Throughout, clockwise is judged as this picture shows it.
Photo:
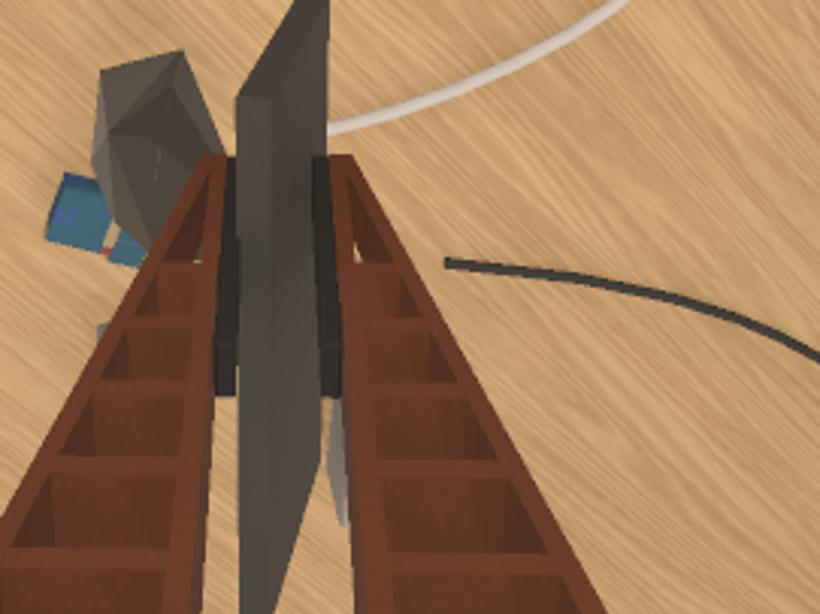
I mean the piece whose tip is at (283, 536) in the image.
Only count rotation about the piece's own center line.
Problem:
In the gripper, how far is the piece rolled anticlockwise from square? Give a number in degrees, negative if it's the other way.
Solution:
-15
